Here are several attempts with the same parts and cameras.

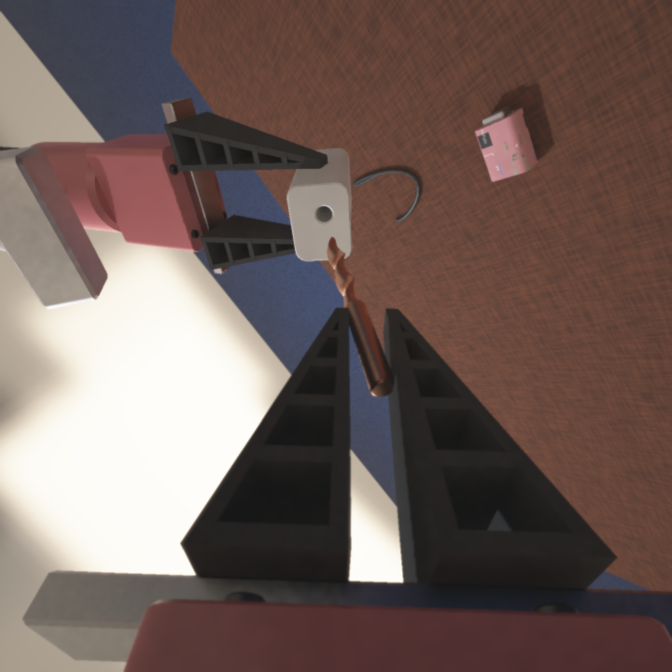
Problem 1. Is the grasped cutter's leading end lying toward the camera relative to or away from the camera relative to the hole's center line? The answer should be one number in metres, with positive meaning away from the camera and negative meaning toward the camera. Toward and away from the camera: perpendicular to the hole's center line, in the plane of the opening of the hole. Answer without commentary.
0.000

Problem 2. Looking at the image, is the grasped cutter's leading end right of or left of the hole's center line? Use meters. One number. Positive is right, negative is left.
0.005

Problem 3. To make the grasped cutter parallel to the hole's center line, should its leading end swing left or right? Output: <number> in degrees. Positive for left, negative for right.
-12

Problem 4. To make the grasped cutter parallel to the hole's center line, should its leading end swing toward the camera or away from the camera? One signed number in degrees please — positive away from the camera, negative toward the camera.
1
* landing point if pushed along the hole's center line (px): [334, 217]

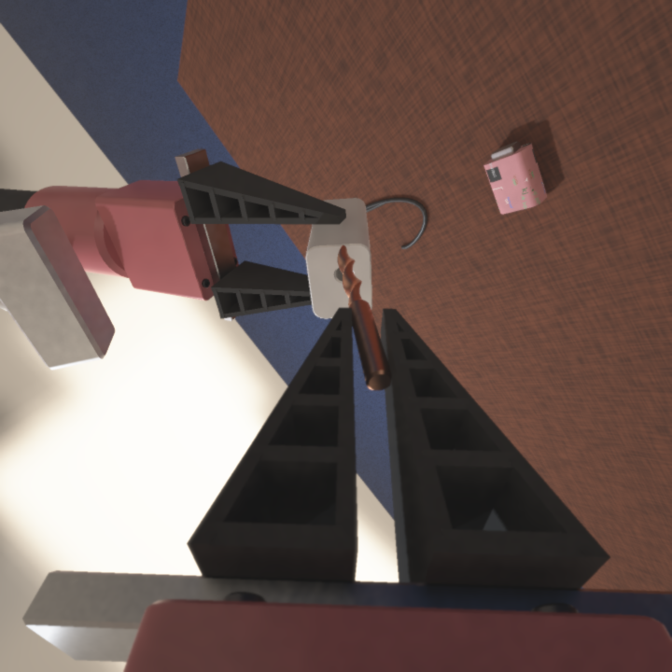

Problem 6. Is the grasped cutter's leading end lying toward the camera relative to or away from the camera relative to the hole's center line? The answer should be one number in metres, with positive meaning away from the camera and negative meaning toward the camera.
-0.011

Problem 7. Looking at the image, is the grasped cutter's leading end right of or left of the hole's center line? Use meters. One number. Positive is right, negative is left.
0.000

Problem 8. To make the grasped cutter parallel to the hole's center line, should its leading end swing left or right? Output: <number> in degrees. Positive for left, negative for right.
-7

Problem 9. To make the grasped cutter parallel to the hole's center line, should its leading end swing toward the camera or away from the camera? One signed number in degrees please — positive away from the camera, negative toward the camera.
-1
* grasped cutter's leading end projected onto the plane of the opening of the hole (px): [343, 248]

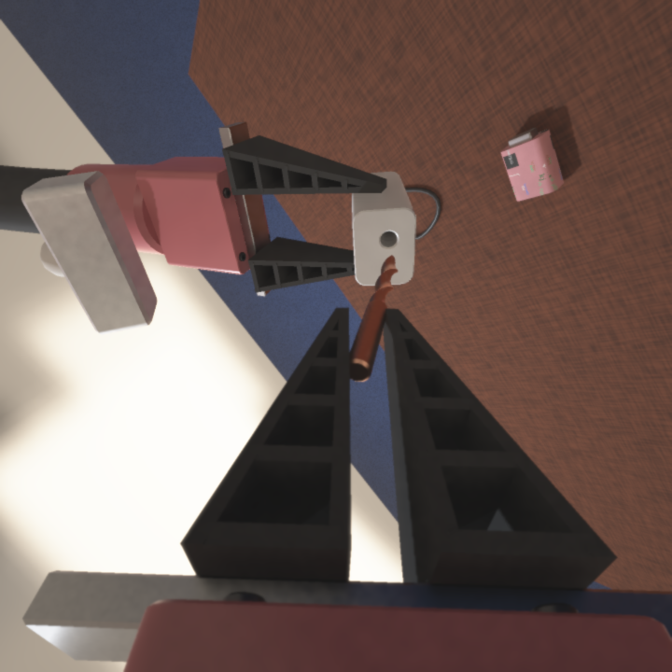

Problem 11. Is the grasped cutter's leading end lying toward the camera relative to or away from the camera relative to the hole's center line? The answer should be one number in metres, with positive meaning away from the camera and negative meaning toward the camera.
0.002

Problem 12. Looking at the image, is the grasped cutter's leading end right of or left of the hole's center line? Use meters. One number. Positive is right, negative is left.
-0.001

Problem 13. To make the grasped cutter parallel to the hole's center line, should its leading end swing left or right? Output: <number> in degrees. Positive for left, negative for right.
10

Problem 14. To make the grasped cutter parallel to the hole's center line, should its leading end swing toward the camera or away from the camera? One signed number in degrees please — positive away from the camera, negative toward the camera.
-9
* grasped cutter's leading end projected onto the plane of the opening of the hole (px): [388, 244]

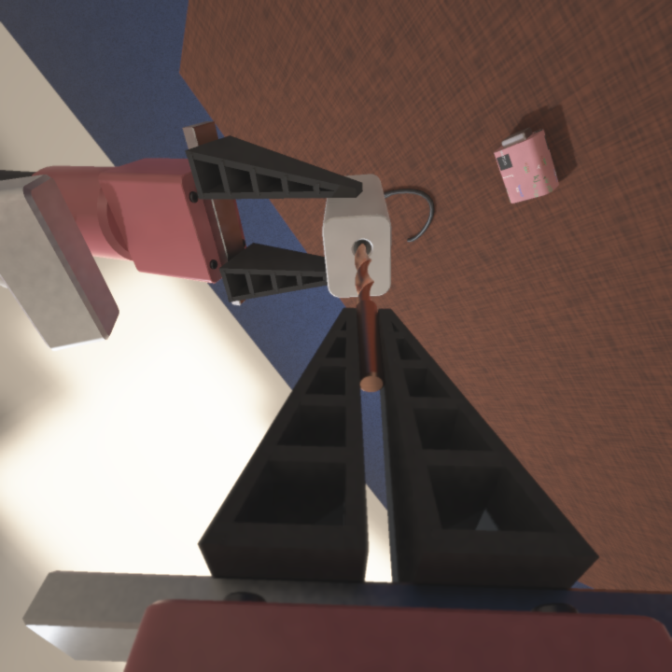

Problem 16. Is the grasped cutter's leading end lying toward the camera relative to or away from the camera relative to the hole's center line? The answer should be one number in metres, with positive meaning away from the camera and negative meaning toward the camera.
0.000

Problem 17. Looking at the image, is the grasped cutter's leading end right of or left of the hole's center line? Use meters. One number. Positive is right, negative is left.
0.000

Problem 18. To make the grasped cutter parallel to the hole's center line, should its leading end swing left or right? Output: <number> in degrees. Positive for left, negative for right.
0

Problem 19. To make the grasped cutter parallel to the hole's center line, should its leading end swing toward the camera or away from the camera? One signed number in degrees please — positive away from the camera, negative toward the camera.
0
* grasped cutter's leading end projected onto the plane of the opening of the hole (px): [362, 248]

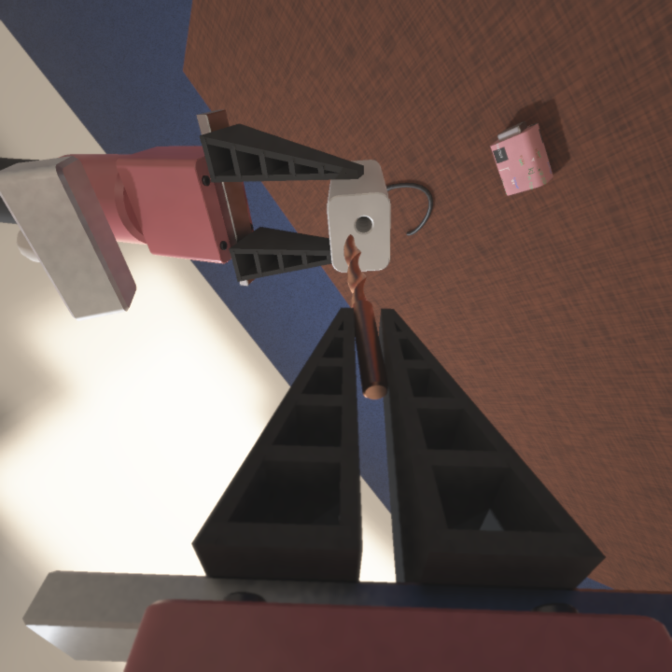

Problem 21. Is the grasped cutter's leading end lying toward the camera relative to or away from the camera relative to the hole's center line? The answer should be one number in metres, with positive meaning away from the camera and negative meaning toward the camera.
-0.002

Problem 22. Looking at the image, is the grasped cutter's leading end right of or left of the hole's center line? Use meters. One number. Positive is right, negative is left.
-0.005

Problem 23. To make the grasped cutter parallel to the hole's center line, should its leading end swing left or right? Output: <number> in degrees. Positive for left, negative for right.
-4

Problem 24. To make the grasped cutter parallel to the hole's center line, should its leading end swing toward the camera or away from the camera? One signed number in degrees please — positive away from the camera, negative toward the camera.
6
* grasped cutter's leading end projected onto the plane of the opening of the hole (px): [350, 222]
